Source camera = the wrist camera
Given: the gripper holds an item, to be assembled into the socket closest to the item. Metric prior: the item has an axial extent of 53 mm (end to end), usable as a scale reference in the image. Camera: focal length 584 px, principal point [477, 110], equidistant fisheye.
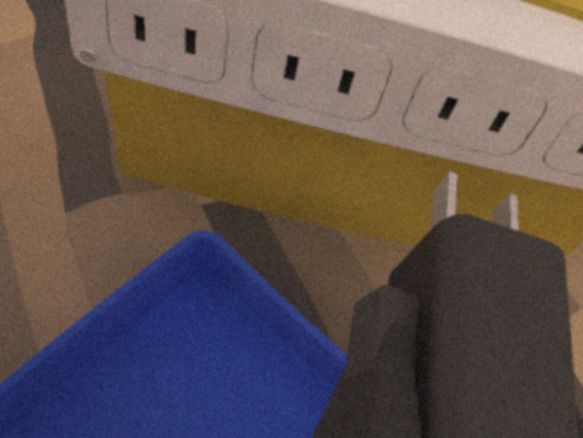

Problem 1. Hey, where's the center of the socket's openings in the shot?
[473, 115]
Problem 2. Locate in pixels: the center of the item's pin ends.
[475, 191]
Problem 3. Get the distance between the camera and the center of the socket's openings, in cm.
13.5 cm
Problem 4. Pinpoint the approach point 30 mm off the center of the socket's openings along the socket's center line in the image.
[473, 225]
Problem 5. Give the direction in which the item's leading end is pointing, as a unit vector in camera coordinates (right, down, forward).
[0.02, -0.70, 0.72]
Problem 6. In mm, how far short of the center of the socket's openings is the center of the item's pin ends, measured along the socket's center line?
29 mm
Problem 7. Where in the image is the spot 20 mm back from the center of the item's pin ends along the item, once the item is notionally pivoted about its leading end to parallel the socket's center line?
[475, 288]
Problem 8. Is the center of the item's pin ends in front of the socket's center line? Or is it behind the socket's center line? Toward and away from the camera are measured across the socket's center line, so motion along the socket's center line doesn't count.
In front
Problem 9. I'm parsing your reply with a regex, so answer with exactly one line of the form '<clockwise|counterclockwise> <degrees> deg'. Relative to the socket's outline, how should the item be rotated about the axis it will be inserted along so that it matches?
counterclockwise 9 deg
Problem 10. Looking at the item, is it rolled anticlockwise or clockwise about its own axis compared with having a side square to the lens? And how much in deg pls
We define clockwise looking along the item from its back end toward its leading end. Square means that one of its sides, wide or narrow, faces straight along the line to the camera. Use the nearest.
29 deg clockwise
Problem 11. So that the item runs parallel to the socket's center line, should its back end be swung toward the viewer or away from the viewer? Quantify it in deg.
2 deg away
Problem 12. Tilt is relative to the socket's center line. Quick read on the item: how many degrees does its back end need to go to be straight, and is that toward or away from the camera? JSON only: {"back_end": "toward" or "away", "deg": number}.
{"back_end": "away", "deg": 2}
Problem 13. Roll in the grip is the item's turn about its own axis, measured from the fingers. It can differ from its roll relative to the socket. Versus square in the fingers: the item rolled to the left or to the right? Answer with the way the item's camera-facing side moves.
Left
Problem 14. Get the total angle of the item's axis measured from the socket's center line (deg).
3
